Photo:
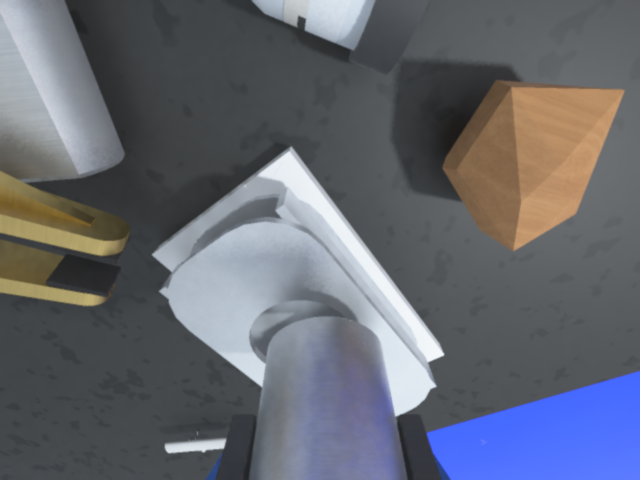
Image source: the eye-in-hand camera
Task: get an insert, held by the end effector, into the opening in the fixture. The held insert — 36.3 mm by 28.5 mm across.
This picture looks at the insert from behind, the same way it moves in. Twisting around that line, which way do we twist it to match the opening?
Counterclockwise.
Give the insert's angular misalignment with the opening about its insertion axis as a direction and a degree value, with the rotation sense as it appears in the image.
clockwise 36 deg
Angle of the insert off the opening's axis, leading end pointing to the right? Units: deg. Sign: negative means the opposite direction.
0
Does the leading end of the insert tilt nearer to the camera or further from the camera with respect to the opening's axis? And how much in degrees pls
nearer, 7 degrees
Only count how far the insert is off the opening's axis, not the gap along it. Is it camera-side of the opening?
Yes.
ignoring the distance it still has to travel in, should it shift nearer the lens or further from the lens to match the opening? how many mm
further from the lens, 3.4 mm
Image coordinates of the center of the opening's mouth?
(302, 340)
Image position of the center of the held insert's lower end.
(324, 350)
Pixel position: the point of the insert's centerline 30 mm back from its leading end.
(327, 459)
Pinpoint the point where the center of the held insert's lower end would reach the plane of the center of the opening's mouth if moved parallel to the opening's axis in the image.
(324, 334)
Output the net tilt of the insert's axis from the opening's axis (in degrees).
7 degrees
